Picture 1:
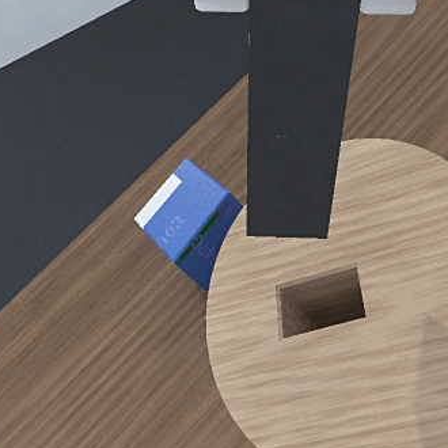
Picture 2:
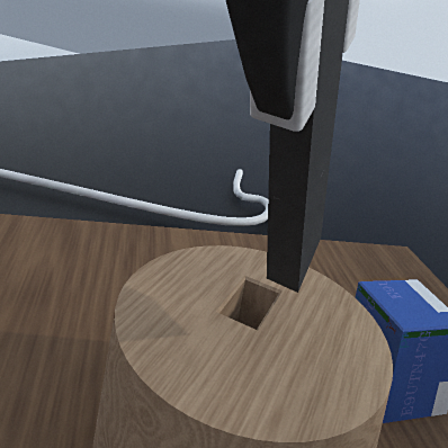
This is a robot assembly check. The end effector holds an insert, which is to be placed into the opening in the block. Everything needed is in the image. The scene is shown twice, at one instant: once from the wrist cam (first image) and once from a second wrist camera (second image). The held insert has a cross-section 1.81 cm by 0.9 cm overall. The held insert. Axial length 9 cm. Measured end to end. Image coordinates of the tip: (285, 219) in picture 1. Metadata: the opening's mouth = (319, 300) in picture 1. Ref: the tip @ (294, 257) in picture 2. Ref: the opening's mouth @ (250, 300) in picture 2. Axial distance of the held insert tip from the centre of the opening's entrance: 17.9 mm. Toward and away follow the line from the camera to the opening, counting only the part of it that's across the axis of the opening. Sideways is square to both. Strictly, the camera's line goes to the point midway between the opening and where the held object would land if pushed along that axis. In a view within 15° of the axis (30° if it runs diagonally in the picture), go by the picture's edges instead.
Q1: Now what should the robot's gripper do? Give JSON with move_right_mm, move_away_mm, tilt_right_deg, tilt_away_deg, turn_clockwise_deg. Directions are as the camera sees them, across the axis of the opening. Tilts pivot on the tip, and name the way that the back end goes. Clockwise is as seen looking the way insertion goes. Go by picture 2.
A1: {"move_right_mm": -9.7, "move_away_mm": 3.5, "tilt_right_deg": 5, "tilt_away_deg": 29, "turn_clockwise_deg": -2}
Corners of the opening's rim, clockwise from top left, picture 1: (278, 287), (355, 265), (364, 315), (281, 337)
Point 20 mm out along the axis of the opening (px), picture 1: (279, 259)
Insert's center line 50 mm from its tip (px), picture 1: (297, 56)
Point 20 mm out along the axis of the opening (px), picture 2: (263, 236)
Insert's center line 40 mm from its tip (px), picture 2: (302, 154)
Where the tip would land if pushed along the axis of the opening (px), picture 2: (282, 317)
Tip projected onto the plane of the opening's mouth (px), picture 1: (318, 256)
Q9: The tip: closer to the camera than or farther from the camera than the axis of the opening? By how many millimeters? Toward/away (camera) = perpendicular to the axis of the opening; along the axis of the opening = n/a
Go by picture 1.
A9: Farther, 7.7 mm
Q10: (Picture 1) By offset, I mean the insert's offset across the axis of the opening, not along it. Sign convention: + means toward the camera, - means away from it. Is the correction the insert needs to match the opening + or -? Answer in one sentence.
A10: The correction is +.
